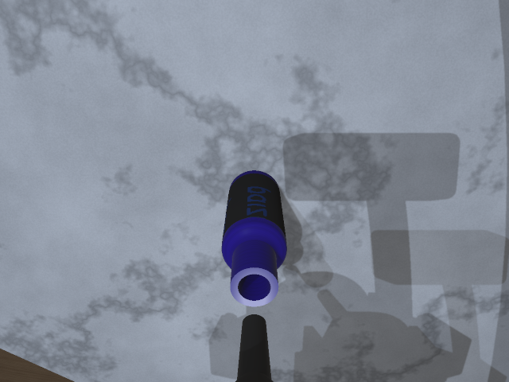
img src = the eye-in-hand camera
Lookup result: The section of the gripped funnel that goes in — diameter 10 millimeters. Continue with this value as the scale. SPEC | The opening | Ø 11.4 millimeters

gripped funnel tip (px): (254,323)
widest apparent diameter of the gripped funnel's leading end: 24 px
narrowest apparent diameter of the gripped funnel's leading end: 18 px
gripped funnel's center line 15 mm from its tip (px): (254,359)
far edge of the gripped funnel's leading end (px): (254,332)
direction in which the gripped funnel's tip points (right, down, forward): [0.00, -0.42, 0.91]
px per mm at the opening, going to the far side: 2.3
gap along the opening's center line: 10 mm
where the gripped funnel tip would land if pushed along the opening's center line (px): (254,304)
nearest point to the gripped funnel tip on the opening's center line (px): (254,306)
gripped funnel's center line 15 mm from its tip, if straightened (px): (254,359)
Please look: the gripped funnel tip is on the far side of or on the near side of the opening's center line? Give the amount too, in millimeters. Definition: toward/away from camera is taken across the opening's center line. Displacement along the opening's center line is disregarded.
7 mm to the far side
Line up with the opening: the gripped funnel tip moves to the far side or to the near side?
near side
